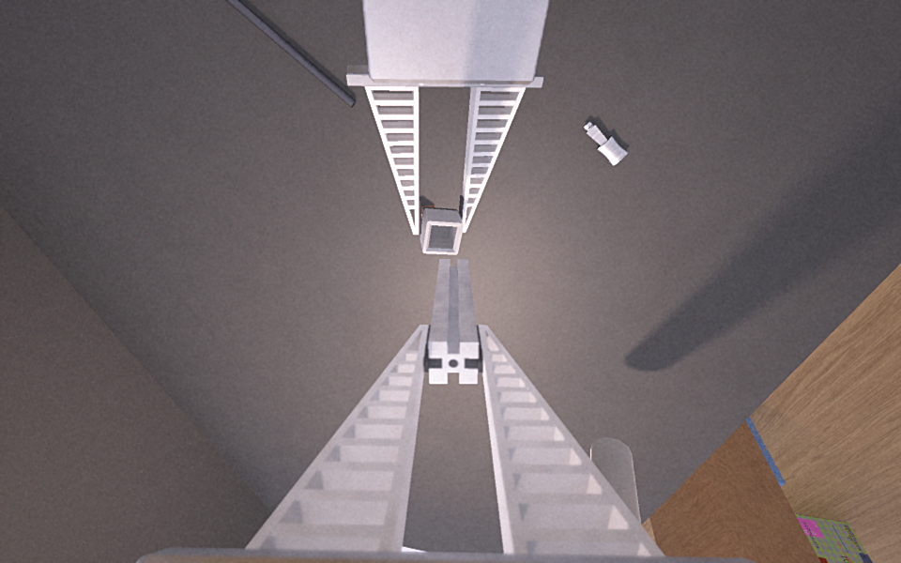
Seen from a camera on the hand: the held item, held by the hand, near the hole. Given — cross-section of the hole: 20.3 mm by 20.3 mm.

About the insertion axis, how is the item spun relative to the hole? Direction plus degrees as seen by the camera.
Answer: CCW 8°
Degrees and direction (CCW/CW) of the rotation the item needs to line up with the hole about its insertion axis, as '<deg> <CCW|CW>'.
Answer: 8 CW
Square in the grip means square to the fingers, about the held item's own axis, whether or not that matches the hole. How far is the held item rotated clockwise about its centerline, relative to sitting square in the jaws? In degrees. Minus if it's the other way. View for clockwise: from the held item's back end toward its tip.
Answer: 0
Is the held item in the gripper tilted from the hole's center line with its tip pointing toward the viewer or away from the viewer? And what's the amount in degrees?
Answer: 20° away
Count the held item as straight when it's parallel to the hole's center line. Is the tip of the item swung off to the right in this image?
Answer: Yes.
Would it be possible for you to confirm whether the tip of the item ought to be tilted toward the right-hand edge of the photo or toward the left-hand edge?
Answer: It ought to be tilted toward the left-hand edge.
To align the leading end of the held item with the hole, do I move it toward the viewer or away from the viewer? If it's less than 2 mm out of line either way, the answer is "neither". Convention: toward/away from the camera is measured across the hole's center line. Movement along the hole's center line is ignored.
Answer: toward
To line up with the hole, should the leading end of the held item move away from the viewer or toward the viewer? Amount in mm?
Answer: 9 mm toward
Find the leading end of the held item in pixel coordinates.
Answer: (453, 272)
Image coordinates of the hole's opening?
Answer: (443, 238)
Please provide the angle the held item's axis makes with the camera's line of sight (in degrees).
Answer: 19
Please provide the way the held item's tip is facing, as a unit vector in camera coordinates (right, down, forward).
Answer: [0.02, -0.35, 0.93]
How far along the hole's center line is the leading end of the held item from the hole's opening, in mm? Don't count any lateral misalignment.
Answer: 33 mm
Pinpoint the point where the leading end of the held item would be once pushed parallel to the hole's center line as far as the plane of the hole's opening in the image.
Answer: (445, 247)
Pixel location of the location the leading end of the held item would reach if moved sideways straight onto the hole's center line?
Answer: (450, 262)
